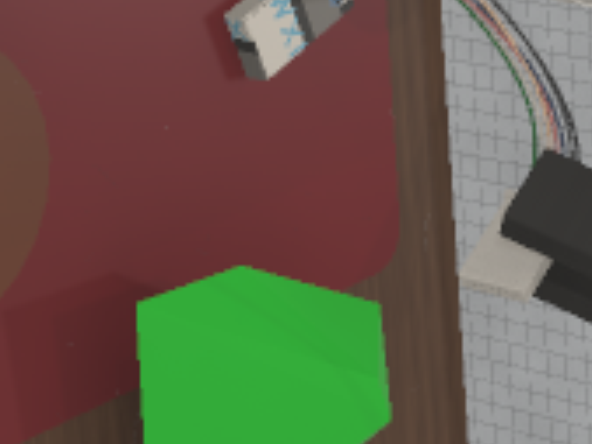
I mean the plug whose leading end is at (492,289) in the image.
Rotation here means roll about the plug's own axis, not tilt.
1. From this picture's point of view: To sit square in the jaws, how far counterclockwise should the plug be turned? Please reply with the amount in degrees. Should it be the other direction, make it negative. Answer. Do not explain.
-19

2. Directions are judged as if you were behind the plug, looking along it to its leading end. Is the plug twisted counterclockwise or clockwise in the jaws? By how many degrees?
19° clockwise

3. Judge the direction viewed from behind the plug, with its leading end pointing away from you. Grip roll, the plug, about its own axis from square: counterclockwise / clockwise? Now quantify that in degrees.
19° clockwise
